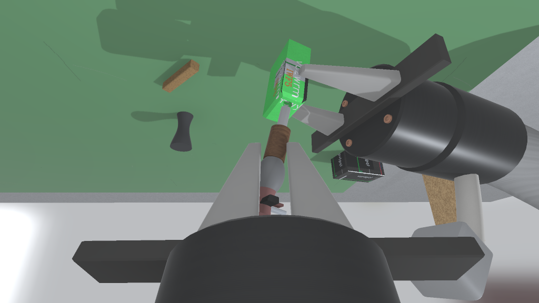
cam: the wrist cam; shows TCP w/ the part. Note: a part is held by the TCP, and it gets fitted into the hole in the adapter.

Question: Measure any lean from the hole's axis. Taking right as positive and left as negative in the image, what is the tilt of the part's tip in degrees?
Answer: 5°
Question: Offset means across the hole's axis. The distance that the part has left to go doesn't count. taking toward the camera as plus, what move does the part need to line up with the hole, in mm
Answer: -5.4 mm
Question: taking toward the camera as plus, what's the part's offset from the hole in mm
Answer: +5.4 mm
